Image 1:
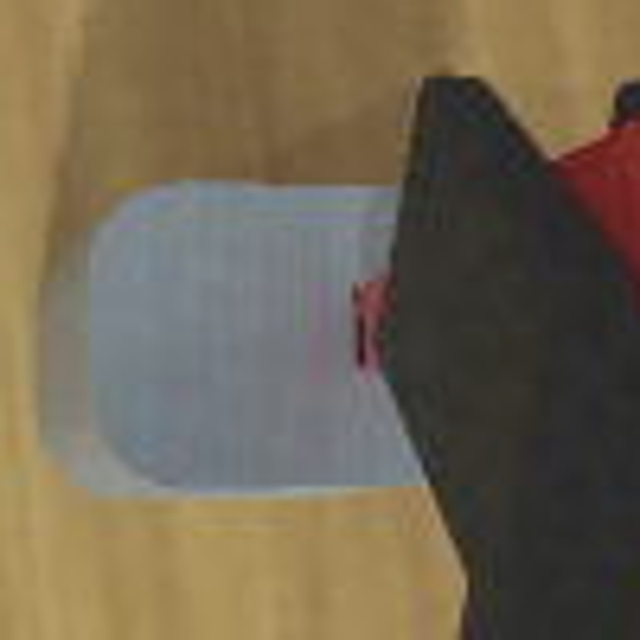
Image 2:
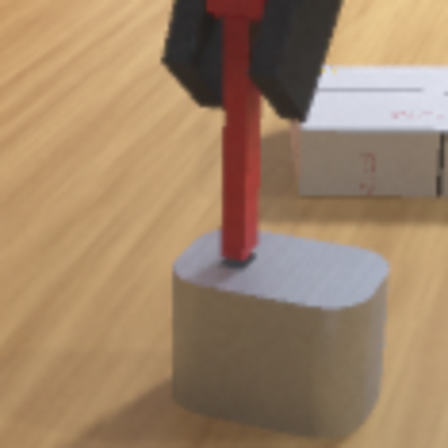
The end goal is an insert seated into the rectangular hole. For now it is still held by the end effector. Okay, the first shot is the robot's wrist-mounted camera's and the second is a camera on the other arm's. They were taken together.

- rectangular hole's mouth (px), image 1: x=380, y=326
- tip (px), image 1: x=386, y=325
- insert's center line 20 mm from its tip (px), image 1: x=470, y=294
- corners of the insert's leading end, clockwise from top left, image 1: x=360, y=284, x=408, y=284, x=411, y=365, x=364, y=366
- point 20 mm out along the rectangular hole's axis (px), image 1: x=462, y=295
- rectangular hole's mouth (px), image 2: x=238, y=259
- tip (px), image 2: x=239, y=251
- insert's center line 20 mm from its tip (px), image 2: x=241, y=149
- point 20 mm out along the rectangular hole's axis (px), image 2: x=241, y=158
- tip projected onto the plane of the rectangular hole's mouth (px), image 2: x=239, y=259
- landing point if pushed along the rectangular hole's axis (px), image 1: x=380, y=327
